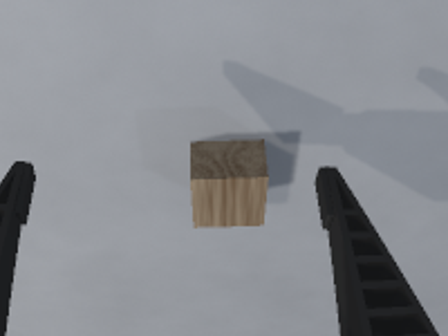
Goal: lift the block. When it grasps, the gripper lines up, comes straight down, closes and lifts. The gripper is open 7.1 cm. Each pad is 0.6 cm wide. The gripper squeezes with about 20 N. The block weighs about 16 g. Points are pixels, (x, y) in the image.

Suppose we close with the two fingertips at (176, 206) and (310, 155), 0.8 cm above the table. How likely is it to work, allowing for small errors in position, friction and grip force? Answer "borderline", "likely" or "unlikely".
likely
